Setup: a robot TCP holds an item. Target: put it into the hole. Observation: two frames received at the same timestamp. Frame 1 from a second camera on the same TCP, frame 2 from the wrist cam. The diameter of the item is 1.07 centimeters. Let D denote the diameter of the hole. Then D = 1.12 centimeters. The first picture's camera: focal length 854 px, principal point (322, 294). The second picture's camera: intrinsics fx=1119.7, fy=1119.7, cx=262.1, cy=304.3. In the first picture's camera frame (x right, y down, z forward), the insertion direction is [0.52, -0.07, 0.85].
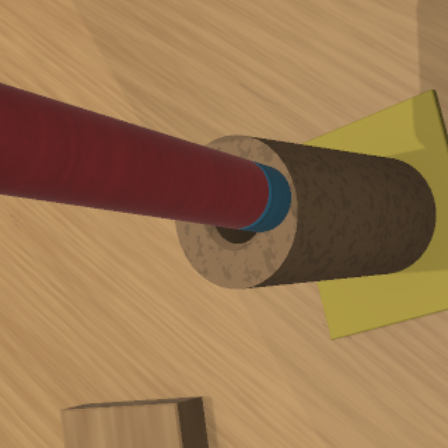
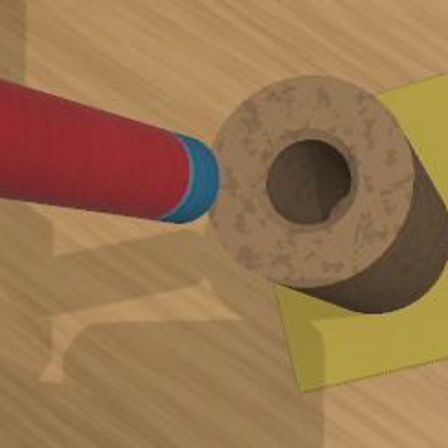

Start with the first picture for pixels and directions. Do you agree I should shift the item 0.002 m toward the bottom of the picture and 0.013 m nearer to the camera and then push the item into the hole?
Not yet. That move goes the wrong way. Swing the item's rear end 4.5° toward the bottom of the picture and 8.3° further from the camera, pivoting on its leading end. Shift the item 0.002 m toward the bottom of the picture and 0.013 m further from the camera. Then guide it straight in.
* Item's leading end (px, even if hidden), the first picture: (263, 199)
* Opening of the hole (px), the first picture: (233, 212)
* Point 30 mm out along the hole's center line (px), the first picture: (110, 209)
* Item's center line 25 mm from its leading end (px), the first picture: (179, 180)
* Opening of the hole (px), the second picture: (306, 180)
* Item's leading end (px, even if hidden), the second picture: (183, 180)
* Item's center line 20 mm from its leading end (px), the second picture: (98, 161)
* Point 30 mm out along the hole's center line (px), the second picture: (245, 129)
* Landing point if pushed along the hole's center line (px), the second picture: (206, 193)
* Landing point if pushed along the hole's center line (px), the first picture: (295, 201)
